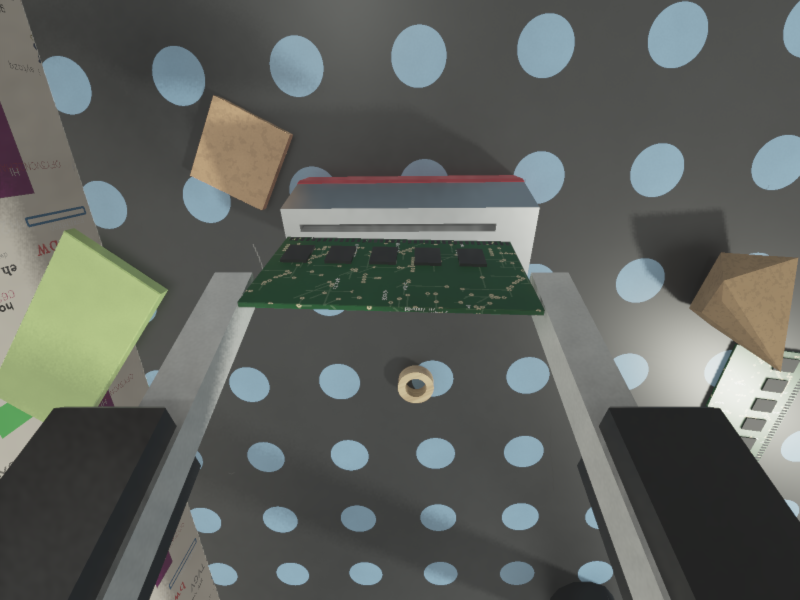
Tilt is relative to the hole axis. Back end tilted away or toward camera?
toward
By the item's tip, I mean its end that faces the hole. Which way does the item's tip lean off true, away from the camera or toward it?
Away
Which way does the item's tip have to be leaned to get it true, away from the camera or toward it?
Toward
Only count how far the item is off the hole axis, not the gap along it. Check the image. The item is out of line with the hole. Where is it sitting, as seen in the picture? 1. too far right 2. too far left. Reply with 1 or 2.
1
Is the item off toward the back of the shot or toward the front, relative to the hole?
Toward the front
